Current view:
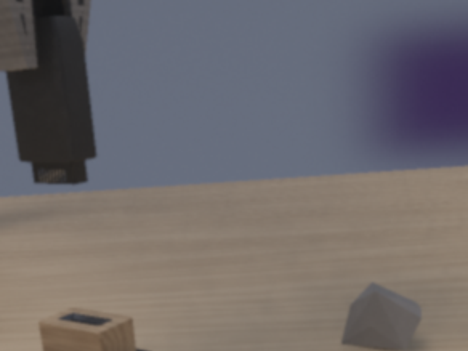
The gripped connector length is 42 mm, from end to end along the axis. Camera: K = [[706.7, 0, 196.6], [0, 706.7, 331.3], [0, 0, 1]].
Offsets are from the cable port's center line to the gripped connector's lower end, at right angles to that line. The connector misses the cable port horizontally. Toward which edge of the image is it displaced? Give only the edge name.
left
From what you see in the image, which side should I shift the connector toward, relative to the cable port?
The right
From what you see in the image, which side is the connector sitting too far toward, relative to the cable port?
The left
